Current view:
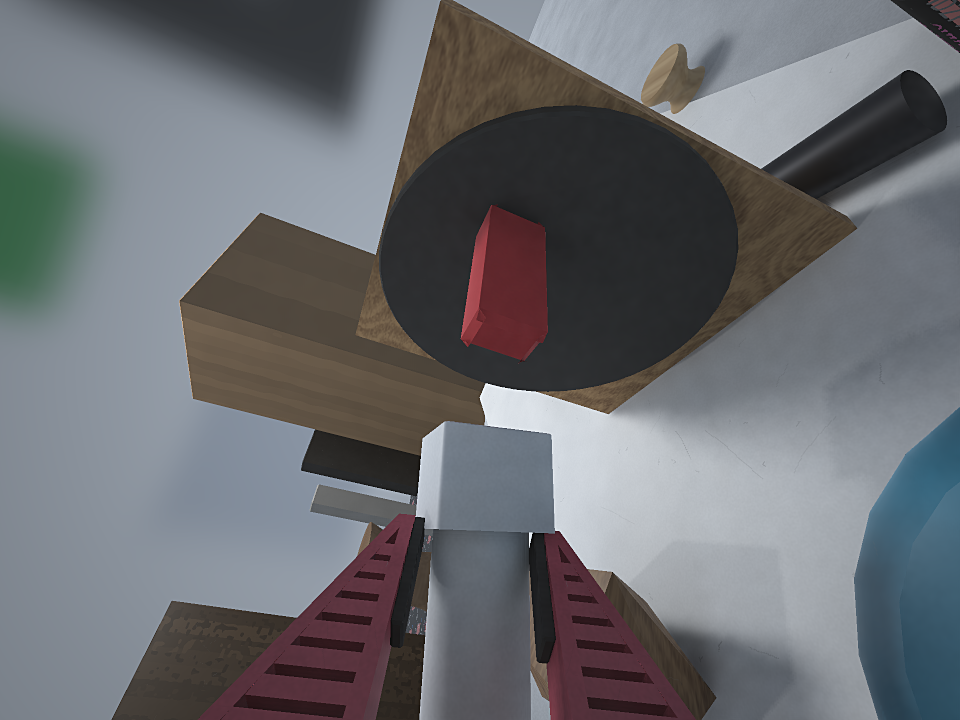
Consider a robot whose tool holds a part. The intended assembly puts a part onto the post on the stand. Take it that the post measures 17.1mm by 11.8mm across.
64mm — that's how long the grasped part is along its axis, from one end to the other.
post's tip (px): (502,342)
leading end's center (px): (484,436)
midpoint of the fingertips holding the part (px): (477,534)
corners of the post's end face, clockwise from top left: (479,315), (546,339), (523,365), (461,345)
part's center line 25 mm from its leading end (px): (481,541)
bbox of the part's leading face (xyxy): [421, 420, 554, 448]
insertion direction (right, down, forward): [0.08, -0.78, 0.62]
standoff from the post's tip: 12 mm
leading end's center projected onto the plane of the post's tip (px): (487,398)
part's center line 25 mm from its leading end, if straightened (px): (475,537)
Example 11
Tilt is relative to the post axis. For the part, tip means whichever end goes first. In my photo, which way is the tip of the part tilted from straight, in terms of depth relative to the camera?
Toward the camera
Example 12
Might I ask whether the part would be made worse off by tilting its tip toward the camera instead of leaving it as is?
Yes
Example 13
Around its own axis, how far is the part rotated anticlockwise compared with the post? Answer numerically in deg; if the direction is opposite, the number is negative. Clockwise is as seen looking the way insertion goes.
0
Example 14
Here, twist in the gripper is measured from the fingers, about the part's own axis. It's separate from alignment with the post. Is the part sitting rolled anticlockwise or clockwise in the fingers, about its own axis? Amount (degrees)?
clockwise, 18°
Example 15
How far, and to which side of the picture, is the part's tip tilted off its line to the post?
3° to the left
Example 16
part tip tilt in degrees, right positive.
-3
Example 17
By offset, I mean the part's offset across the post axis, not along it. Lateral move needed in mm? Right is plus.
3 mm
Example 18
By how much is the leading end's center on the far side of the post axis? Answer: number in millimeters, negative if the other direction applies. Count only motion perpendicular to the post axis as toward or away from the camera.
24
